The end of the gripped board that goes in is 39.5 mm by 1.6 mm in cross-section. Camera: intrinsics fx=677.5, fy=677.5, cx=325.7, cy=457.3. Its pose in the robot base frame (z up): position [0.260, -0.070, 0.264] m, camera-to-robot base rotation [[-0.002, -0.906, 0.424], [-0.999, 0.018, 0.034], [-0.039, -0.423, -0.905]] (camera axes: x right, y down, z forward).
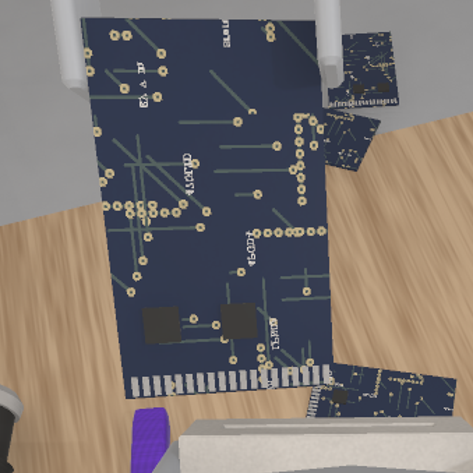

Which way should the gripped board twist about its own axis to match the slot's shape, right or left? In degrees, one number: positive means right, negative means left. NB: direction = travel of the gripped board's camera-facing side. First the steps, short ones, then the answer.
Across its tip, its midline runs from [126, 398] to [333, 384]
Matched to the slot, that would run from [129, 396] to [334, 386]
So it's rolled about 9° right
So: -9

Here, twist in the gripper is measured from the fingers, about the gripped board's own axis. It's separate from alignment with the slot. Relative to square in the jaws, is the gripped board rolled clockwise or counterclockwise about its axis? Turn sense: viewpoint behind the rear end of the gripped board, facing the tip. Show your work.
Across its tip, its midline runs from [126, 398] to [333, 384]
Square in the fingers, that would run from [131, 395] to [334, 387]
So it's rolled about 13° counterclockwise
So: counterclockwise

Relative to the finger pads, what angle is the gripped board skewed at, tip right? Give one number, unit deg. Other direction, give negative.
-1

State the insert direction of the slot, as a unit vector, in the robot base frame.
[-0.78, 0.02, -0.63]

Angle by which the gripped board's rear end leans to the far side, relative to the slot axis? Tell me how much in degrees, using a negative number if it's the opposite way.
0

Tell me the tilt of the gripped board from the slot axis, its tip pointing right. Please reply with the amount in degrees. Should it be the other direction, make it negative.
2

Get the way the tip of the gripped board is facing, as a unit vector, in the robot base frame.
[-0.77, -0.02, -0.63]

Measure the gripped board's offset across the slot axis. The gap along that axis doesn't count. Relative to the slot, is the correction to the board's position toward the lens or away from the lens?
Toward the lens

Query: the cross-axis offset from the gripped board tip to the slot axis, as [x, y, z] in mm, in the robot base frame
[-0.8, -18.5, 0.5]
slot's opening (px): [329, 425]
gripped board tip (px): [232, 391]
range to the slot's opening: 13.0 cm
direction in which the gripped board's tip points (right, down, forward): [0.05, 0.97, 0.25]
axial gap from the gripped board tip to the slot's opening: 6.5 mm
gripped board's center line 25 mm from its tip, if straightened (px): [226, 255]
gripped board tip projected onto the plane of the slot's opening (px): [233, 424]
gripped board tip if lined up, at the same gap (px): [328, 391]
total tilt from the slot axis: 2 deg
